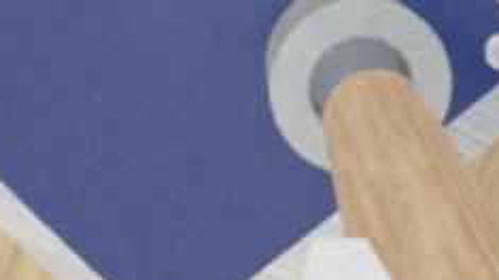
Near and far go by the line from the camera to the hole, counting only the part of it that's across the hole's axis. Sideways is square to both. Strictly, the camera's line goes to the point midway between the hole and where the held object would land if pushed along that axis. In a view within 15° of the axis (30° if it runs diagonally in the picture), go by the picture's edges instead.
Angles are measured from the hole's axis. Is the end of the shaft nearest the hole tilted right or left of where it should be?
right
